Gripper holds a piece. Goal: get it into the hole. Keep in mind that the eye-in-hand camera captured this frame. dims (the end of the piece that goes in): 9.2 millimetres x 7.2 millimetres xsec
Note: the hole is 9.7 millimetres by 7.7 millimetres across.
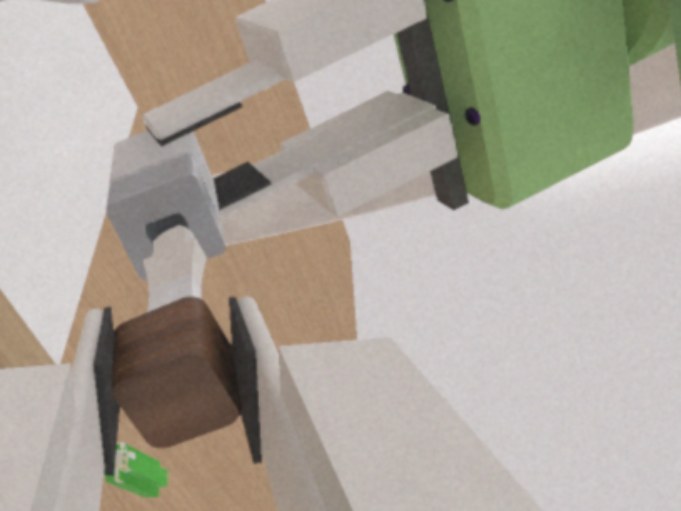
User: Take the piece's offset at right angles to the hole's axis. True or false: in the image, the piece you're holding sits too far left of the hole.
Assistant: False
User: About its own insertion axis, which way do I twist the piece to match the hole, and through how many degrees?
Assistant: Clockwise, through 5 degrees.
